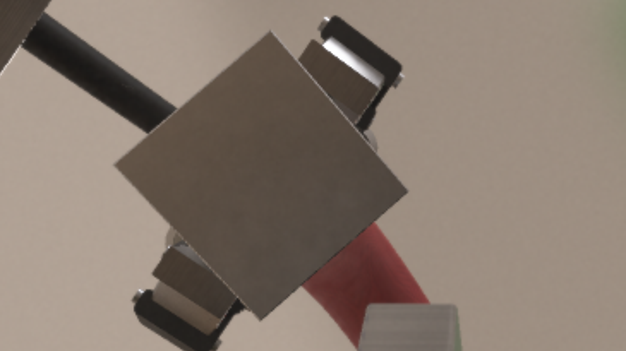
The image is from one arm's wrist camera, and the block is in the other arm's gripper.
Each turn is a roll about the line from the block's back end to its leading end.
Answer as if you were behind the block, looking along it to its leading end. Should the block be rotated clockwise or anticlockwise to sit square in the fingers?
Clockwise

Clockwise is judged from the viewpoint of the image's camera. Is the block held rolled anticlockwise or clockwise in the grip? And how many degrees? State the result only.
14 degrees clockwise

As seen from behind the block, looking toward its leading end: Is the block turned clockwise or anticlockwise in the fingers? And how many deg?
14 degrees anticlockwise

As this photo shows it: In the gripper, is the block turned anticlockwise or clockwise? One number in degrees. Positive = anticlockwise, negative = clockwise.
-14
